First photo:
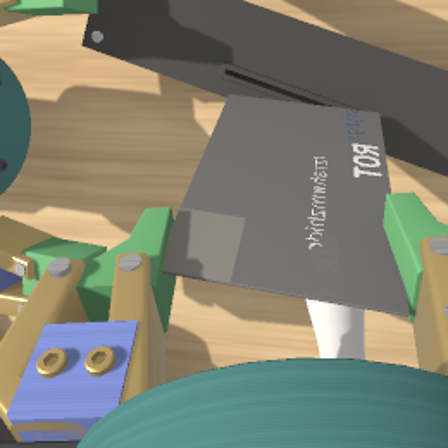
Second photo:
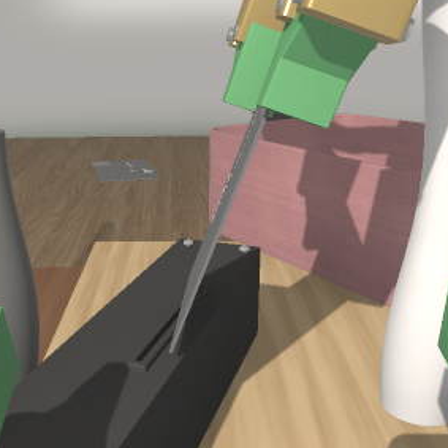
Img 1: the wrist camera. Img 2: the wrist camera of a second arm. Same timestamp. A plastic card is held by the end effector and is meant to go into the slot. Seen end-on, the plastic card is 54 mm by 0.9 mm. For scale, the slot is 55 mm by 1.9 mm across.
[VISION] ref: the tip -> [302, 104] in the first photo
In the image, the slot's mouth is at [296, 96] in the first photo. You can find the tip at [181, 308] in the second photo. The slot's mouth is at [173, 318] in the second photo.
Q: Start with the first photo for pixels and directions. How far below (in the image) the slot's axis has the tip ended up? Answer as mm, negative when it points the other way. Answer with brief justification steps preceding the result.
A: Tip at [302, 104], slot at [296, 96]
Gap along the axis ≈ 2.0 mm
Pushed straight in, it lands at [302, 103]
Its miss has a component of 6.9 px down in the image
Scale that way ≈ 2.74 px/mm
Offset = 6.9 / 2.74 = 2.5 mm
Answer: 2.5
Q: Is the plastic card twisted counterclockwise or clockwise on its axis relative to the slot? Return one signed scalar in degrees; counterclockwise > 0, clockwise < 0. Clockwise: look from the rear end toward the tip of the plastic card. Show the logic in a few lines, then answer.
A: Across its tip, its midline runs from [232, 95] to [375, 113]
Matched to the slot, that would run from [235, 81] to [369, 126]
So it's rolled about 13° counterclockwise
Answer: 13
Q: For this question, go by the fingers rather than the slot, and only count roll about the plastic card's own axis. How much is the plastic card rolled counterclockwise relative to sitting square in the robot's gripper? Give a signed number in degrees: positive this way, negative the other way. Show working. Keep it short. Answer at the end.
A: Across its tip, its midline runs from [232, 95] to [375, 113]
Square in the fingers, that would run from [233, 104] to [376, 104]
So it's rolled about 8° clockwise
Answer: -8
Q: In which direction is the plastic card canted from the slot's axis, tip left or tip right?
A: Right
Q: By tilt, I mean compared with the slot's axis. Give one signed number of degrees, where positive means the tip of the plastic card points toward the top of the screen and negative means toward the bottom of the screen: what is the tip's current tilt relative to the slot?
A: 20
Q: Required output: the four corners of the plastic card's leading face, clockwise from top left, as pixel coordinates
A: [232, 94], [375, 112], [374, 114], [232, 96]
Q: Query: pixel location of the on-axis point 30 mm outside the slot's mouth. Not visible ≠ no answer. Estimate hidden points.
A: [295, 108]
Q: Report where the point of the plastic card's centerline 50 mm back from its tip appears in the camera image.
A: [290, 188]
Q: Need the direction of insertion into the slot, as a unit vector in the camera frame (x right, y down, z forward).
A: [0.14, -0.24, 0.96]
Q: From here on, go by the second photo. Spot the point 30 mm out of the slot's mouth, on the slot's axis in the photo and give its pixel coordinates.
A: [172, 223]
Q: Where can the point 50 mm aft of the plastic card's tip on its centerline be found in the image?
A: [242, 157]
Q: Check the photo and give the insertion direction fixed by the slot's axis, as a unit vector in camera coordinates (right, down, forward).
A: [0.01, 0.95, 0.31]
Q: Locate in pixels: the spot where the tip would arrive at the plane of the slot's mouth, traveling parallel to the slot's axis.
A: [181, 314]
